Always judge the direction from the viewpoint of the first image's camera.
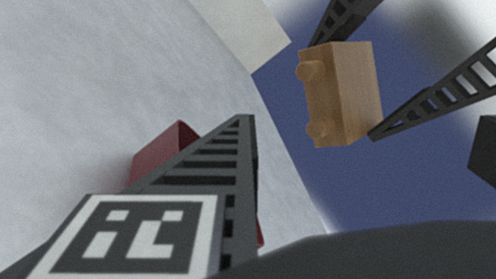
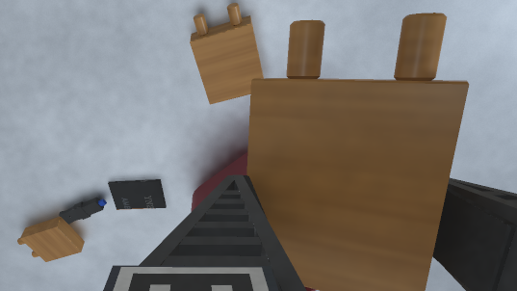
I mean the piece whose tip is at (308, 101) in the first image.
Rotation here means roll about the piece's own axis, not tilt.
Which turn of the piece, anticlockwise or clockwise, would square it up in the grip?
anticlockwise

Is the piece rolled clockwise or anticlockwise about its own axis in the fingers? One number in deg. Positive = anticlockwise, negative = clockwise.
-32
